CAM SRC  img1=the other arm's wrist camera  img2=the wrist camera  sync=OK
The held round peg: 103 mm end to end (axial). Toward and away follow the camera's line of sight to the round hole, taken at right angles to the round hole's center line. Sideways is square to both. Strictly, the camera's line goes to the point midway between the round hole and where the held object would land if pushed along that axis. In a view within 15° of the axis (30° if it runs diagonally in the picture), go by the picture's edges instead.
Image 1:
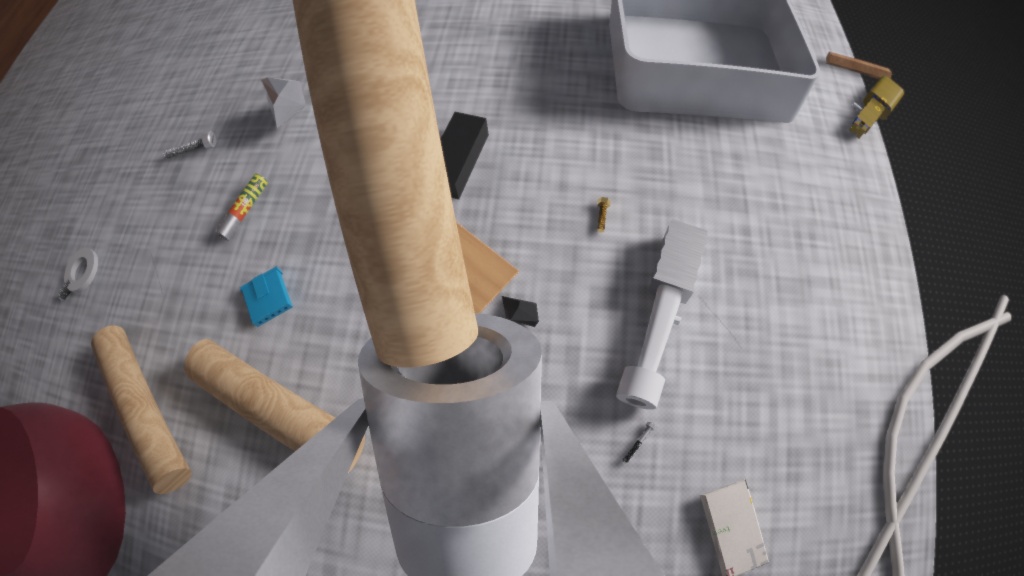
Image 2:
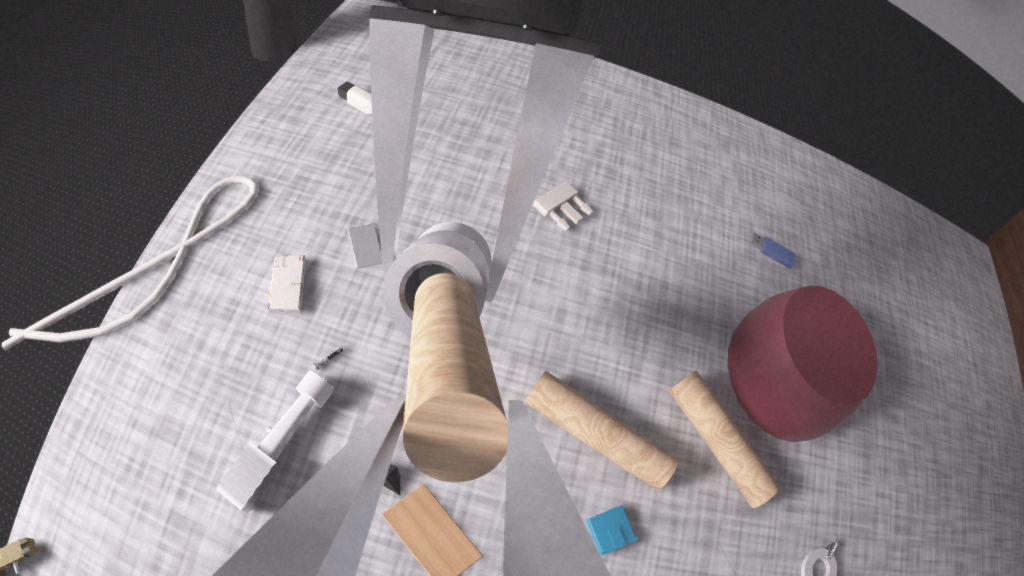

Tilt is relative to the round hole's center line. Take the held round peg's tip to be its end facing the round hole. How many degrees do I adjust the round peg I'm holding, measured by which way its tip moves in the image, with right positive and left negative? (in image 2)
8°
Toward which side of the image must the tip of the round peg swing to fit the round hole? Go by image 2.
Right
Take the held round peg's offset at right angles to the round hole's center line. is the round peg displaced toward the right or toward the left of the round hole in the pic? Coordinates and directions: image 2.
toward the right
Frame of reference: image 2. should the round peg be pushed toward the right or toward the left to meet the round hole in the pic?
toward the left
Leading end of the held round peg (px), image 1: (426, 339)
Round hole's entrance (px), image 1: (449, 350)
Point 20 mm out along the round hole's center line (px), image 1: (443, 268)
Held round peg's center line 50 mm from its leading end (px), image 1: (376, 122)
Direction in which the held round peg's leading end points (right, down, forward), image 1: [0.16, 0.91, 0.38]
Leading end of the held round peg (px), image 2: (444, 302)
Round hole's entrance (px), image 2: (433, 294)
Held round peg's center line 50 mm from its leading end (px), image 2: (448, 350)
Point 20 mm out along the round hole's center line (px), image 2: (425, 309)
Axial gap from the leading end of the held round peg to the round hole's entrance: 2.0 mm
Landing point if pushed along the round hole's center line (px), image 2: (445, 301)
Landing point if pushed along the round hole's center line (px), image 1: (427, 347)
